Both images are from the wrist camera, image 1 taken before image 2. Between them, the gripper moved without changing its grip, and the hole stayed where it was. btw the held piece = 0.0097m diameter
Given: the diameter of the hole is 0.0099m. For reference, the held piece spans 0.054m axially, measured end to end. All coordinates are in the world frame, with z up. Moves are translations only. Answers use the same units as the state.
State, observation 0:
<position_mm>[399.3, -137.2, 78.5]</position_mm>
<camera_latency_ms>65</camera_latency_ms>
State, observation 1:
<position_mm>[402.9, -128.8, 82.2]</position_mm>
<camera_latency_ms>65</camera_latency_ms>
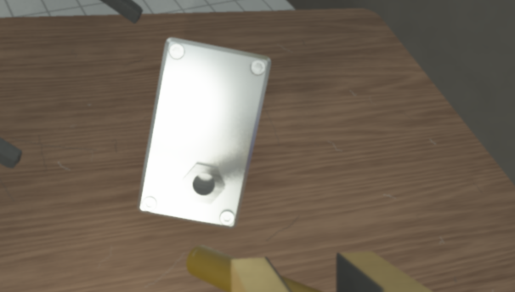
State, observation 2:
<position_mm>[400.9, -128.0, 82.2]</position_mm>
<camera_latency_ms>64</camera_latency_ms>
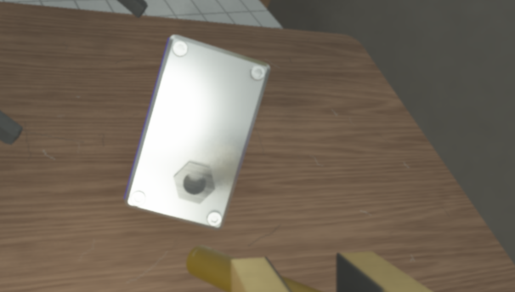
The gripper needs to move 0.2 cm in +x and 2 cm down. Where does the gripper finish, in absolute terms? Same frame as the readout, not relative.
[402.9, -128.0, 62.2]

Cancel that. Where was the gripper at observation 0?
[399.3, -137.2, 78.5]

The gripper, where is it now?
[400.9, -128.0, 82.2]
